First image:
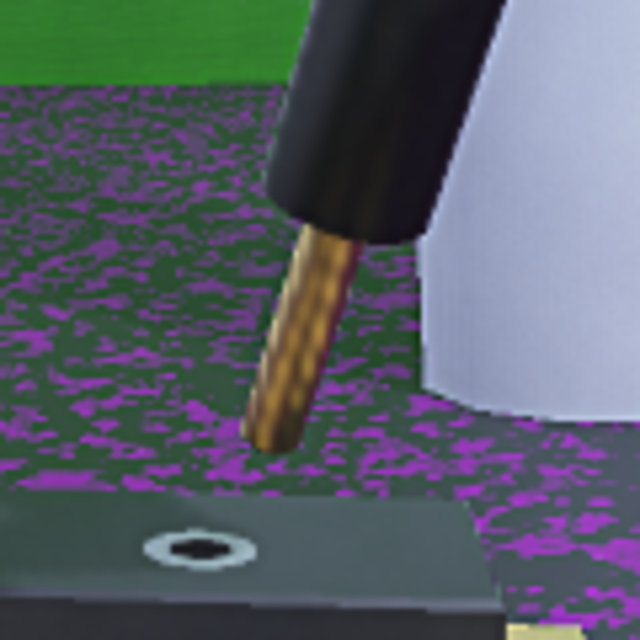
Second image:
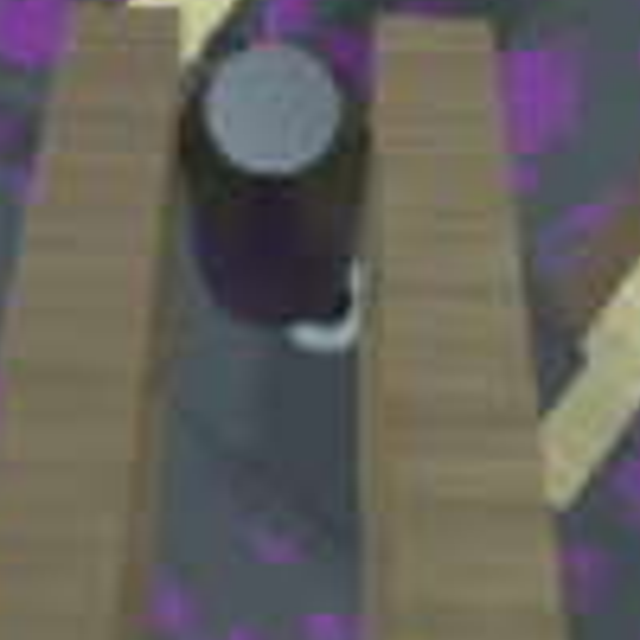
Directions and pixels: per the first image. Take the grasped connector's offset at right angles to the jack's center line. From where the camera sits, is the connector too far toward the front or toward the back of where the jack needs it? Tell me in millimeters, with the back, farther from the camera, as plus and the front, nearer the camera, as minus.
+0.7 mm
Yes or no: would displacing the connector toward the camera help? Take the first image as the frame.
Yes
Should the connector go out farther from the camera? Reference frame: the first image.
No
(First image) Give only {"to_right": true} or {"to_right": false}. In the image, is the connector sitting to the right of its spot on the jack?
{"to_right": true}
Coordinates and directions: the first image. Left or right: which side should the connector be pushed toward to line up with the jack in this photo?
left
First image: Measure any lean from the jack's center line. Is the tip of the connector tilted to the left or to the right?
The tip is tilted to the left.
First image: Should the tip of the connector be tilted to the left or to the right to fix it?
The tip should be tilted to the right.
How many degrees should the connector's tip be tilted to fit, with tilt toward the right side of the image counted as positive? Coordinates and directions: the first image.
13°
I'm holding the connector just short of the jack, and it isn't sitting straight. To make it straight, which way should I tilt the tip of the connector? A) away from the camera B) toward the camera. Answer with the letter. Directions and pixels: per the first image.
B
